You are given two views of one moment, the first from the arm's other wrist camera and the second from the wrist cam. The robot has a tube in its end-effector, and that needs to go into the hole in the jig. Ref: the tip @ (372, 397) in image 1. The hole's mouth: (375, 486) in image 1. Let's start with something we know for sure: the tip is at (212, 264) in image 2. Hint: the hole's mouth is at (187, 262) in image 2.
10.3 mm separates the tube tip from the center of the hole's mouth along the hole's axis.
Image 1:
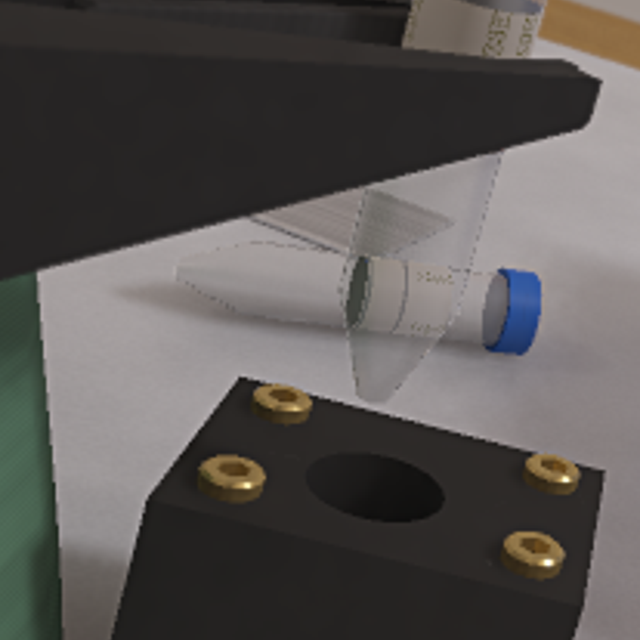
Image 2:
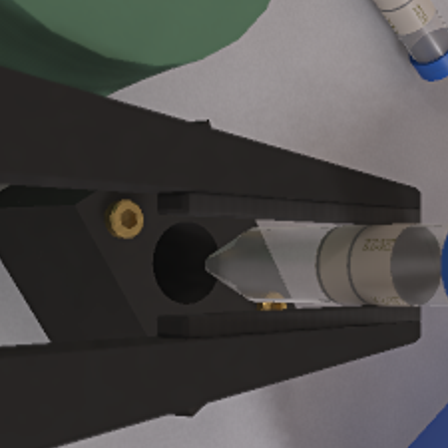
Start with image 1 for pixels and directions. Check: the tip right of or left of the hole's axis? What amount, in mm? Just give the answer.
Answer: Left, 2.5 mm
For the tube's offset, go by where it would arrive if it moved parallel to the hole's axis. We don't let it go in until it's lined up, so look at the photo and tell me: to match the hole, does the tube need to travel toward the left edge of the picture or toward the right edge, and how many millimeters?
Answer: Toward the right edge, 2.5 mm
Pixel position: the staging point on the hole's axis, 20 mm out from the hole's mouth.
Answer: (430, 291)
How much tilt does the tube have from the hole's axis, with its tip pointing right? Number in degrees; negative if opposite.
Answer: 0.3
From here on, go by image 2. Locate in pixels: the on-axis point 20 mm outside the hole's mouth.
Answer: (281, 263)
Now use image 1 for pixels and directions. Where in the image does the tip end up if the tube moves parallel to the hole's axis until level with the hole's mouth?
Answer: (344, 498)
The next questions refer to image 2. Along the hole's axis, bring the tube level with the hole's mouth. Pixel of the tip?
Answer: (164, 264)
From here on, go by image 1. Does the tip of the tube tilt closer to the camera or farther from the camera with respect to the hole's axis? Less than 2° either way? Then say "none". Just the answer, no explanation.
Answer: none
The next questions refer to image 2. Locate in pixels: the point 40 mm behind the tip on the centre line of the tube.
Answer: (425, 265)
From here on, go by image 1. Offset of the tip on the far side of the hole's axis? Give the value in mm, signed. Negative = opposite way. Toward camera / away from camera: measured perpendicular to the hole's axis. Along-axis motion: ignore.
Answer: -3.6
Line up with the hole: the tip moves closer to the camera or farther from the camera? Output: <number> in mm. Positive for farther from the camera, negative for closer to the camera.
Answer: 3.6
